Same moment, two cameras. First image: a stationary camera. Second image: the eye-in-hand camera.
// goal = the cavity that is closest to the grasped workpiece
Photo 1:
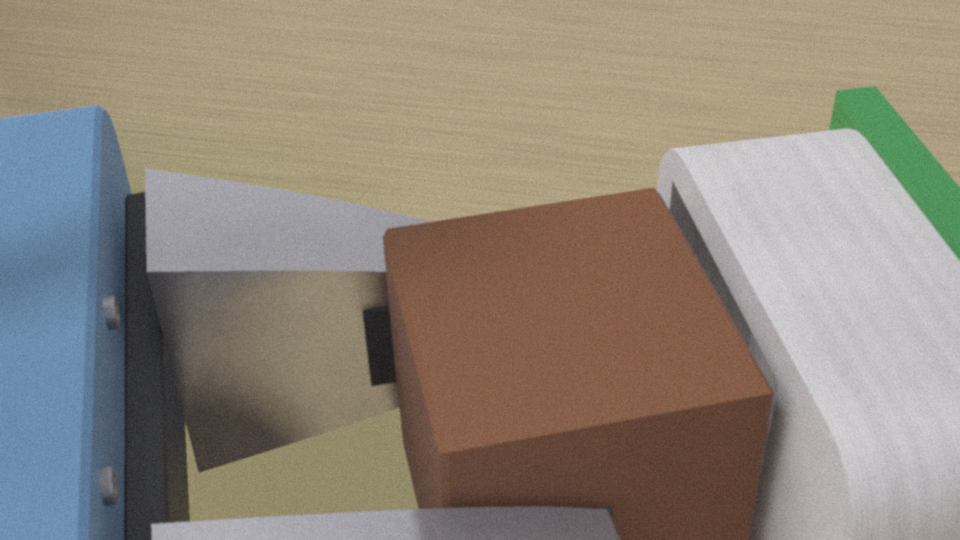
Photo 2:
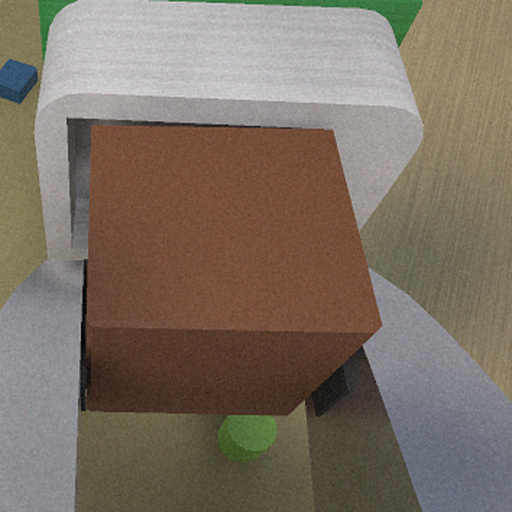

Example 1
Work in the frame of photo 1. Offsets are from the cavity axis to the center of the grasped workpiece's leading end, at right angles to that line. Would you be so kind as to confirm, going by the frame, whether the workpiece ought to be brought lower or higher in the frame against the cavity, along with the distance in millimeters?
Higher, 1.2 mm
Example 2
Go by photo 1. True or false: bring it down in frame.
False
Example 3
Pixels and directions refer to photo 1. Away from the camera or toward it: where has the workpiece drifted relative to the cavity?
Toward it
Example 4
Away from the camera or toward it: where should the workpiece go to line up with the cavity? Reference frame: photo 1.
Away from it
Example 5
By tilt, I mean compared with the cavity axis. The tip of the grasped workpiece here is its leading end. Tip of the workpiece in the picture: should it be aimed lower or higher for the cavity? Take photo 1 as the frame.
lower
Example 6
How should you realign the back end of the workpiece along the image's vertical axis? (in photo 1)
Tilt it up
